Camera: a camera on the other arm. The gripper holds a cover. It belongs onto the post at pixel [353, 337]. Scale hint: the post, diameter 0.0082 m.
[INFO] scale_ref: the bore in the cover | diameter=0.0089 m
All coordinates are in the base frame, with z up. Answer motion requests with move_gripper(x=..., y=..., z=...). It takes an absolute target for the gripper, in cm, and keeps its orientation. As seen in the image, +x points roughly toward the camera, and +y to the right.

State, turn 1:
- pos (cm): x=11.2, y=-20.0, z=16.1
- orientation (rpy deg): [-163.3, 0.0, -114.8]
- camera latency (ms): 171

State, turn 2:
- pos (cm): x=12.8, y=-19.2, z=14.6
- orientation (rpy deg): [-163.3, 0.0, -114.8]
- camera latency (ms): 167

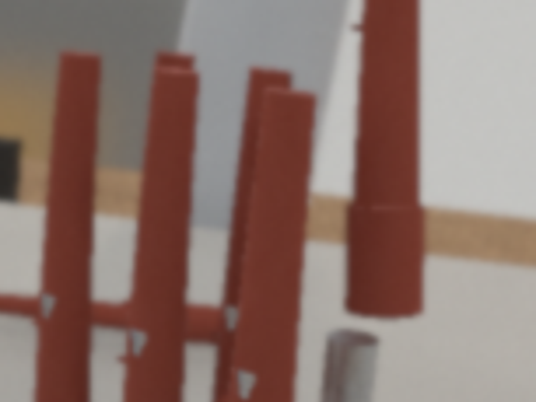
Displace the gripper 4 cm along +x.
move_gripper(x=16.8, y=-19.2, z=14.6)

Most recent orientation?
[-163.3, 0.0, -114.8]
